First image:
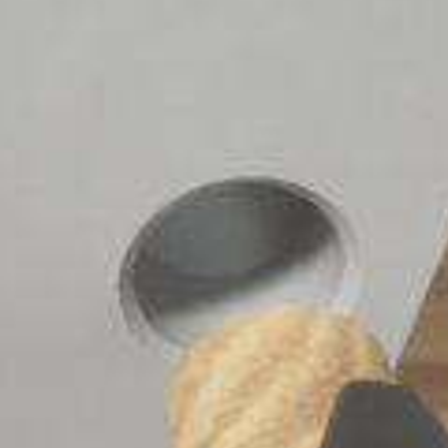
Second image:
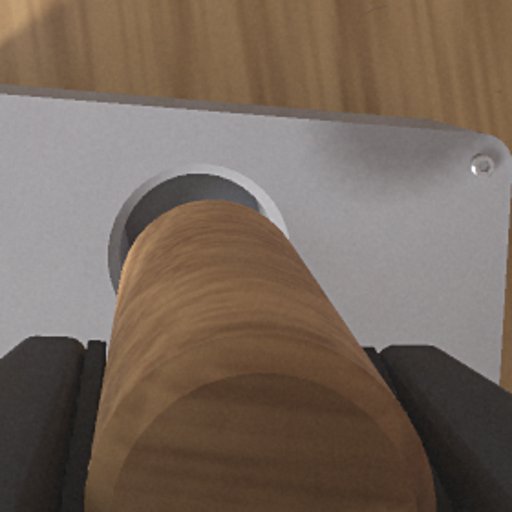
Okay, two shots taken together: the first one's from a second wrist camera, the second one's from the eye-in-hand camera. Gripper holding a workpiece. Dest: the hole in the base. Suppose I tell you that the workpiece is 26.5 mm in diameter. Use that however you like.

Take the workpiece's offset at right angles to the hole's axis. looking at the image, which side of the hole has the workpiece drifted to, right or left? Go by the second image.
right

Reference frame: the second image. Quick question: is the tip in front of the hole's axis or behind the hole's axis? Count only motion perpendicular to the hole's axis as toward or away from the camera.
in front

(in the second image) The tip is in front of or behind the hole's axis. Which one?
in front

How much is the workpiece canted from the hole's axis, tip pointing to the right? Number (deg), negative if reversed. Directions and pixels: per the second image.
0
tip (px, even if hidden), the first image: [277, 387]
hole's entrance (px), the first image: [242, 284]
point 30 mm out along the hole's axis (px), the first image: [281, 442]
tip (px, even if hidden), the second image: [211, 289]
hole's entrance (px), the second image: [199, 256]
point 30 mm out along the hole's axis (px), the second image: [213, 327]
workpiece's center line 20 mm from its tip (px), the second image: [224, 350]
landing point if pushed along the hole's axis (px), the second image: [202, 248]
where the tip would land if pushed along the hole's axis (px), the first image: [251, 288]

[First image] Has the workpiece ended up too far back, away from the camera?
Yes

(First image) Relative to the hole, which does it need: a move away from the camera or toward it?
toward
